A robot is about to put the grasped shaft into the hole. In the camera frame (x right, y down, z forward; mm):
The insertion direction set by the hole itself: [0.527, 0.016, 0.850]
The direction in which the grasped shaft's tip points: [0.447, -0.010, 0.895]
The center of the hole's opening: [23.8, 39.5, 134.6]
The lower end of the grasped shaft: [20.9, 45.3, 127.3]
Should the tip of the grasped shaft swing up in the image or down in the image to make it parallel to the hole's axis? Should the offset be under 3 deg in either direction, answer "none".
none

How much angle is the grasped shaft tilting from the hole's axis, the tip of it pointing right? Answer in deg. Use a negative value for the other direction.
-5

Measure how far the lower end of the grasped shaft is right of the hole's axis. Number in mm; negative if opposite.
1.3

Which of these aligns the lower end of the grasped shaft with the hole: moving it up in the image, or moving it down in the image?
Up
